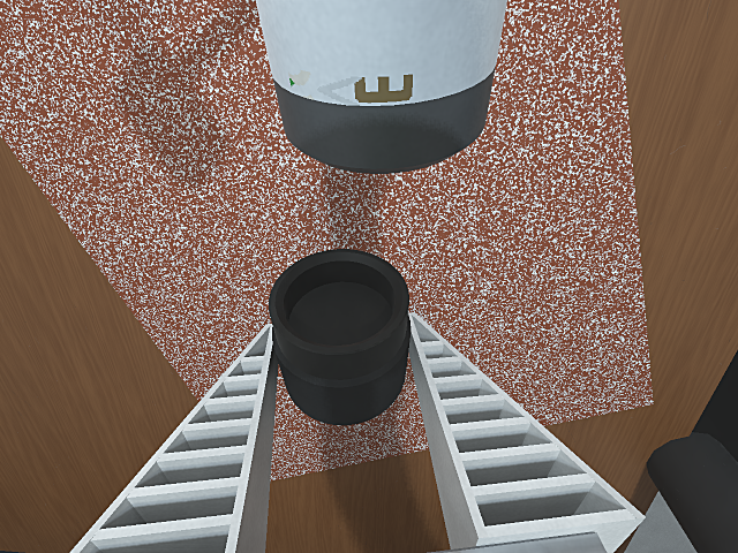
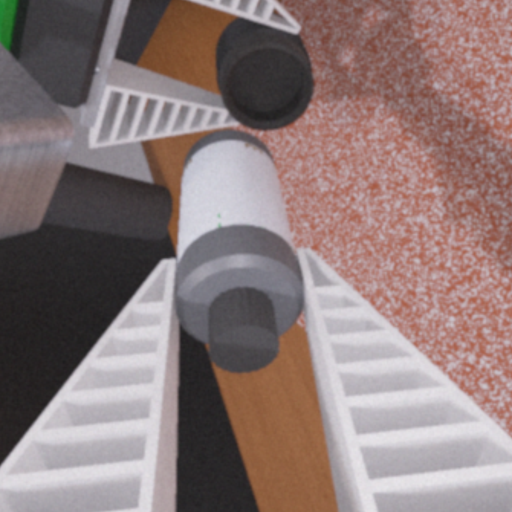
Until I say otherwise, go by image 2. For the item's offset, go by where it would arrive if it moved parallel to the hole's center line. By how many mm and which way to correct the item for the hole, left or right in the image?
19.5 mm right

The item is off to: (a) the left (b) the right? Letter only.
a

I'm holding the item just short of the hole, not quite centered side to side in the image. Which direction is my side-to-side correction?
Rightward.

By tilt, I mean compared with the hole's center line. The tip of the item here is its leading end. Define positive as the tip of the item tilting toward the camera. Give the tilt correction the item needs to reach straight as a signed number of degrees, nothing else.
3

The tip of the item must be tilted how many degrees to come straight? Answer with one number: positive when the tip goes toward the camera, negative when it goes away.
+3°

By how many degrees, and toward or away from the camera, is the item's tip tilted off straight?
3 degrees, away from the camera.
